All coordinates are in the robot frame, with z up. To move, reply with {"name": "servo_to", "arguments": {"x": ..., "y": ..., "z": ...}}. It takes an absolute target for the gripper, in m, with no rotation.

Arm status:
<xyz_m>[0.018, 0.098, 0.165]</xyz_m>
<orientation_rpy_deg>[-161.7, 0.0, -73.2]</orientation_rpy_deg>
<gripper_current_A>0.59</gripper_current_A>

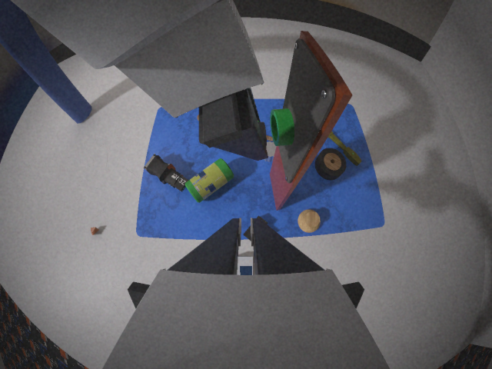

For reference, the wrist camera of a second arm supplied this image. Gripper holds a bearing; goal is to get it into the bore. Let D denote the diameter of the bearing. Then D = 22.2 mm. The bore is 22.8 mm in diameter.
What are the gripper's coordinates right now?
[0.018, 0.098, 0.165]
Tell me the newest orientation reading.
[-161.7, 0.0, -73.2]
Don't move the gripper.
{"name": "servo_to", "arguments": {"x": 0.018, "y": 0.098, "z": 0.165}}
